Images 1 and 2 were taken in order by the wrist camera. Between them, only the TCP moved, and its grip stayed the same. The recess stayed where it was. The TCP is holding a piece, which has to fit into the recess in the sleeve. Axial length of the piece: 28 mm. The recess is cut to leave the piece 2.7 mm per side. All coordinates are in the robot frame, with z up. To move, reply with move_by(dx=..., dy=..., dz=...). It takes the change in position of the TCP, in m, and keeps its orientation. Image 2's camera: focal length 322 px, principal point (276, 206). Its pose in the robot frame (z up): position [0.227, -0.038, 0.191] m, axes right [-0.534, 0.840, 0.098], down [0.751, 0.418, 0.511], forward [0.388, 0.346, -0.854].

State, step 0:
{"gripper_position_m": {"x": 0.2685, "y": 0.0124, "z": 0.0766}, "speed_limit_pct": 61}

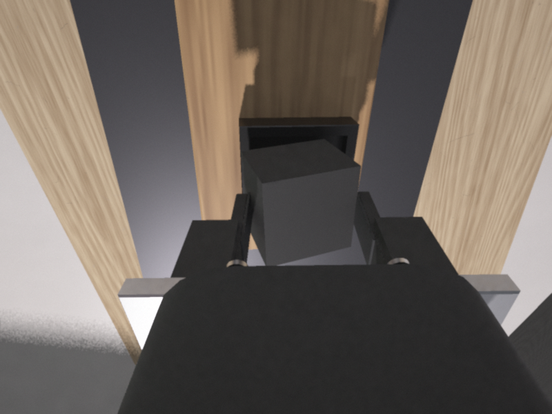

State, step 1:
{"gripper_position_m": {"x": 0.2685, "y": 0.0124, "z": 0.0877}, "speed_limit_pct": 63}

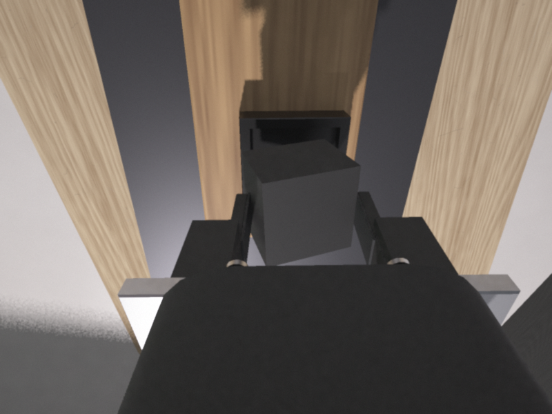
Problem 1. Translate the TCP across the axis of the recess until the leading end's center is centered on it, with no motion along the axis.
move_by(dx=-0.0023, dy=0.0061, dz=0.0000)
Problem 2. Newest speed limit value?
63%
